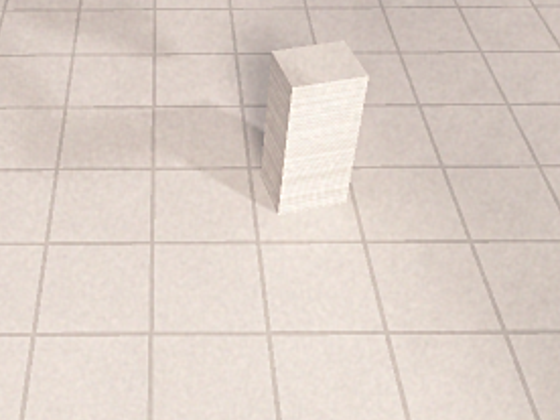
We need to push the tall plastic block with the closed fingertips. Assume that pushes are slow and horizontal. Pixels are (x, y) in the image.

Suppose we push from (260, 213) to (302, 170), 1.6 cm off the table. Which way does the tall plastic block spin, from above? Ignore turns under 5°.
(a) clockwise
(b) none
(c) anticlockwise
b
